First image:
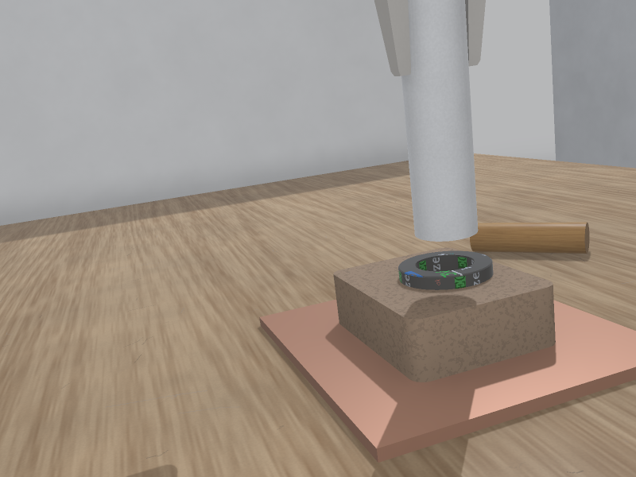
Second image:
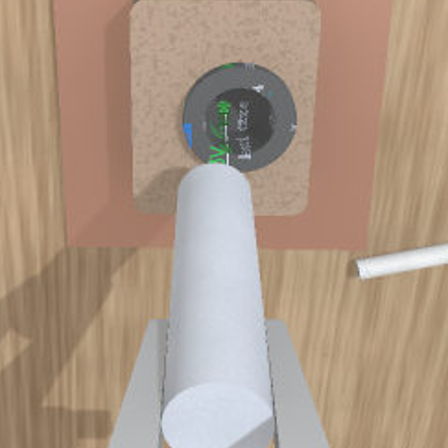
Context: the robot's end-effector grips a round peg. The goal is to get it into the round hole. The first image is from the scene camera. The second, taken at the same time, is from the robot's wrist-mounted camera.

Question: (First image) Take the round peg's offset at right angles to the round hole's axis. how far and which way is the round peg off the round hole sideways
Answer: 1.5 mm right

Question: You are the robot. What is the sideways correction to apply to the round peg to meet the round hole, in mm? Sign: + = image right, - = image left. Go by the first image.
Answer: -1.5 mm

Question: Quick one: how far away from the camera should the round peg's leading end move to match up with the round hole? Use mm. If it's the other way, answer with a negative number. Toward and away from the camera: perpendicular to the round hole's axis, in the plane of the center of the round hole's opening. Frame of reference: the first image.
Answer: 18.9

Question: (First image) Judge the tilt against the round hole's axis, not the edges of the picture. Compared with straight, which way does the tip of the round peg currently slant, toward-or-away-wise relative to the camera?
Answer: Away from the camera

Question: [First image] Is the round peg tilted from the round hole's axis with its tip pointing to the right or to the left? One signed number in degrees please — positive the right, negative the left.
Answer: 0

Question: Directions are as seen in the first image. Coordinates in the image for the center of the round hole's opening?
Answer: (444, 262)

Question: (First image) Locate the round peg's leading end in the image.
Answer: (446, 232)

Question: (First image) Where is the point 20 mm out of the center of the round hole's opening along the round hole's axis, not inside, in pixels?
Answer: (440, 212)

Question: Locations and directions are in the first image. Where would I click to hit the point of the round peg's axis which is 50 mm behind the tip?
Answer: (436, 89)

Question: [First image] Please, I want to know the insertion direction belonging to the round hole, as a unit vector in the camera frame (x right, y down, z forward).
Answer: [0.12, 0.97, 0.22]

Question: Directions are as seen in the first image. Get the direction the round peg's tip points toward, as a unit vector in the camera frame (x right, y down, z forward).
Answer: [0.12, 0.96, 0.27]

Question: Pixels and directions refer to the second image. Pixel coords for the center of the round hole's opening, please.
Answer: (239, 121)

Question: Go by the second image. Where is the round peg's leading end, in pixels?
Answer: (214, 195)

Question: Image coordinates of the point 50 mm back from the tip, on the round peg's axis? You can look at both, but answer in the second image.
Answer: (216, 304)

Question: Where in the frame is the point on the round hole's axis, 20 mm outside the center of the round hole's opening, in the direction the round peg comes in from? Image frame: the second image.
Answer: (243, 148)

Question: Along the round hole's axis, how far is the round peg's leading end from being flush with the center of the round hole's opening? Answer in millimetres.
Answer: 16.6 mm

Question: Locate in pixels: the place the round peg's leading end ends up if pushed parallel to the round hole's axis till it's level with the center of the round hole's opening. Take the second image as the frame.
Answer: (213, 170)

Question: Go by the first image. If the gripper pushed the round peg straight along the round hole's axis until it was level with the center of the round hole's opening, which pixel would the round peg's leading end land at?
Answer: (449, 276)
